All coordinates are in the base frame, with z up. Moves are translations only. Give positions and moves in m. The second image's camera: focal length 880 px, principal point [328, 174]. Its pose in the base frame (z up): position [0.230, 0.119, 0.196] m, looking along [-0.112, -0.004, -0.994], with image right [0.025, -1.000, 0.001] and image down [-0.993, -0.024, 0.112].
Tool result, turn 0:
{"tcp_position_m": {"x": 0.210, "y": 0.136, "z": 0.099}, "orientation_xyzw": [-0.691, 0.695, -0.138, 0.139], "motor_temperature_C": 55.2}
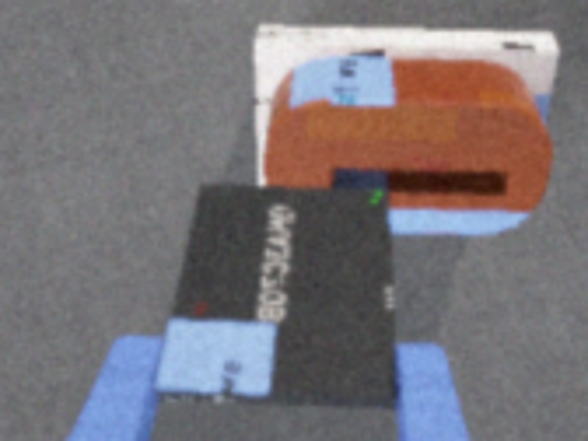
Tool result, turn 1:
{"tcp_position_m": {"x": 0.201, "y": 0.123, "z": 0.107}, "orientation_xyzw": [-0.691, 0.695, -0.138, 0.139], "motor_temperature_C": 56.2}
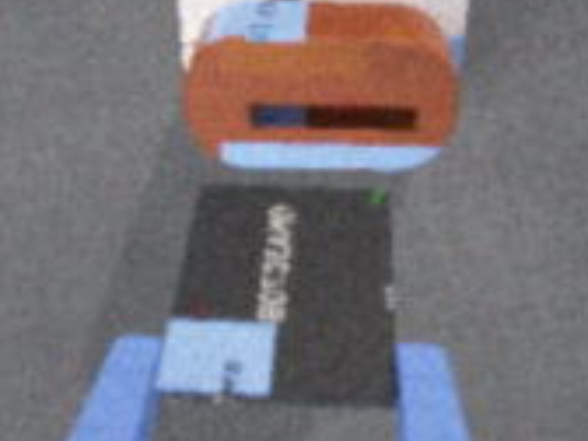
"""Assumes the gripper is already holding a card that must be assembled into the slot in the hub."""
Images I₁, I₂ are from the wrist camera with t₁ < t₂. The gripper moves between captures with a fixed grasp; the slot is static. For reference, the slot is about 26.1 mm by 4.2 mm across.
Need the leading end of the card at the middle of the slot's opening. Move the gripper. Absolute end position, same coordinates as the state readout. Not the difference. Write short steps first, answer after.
Now at {"x": 0.201, "y": 0.123, "z": 0.107}
Move by {"x": 0.008, "y": -0.005, "z": -0.026}
x: 0.201 + 0.008 = 0.209
y: 0.123 - 0.005 = 0.118
z: 0.107 - 0.026 = 0.081
Answer: {"x": 0.209, "y": 0.118, "z": 0.081}

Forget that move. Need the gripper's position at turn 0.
{"x": 0.210, "y": 0.136, "z": 0.099}
